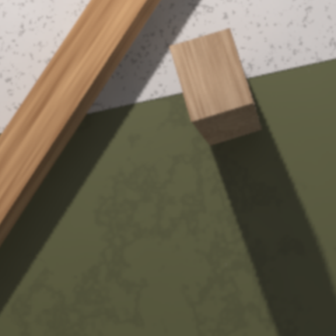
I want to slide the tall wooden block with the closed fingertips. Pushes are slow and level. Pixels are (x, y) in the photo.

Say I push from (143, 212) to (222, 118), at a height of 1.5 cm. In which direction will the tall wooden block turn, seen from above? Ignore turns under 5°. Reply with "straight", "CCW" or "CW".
CCW
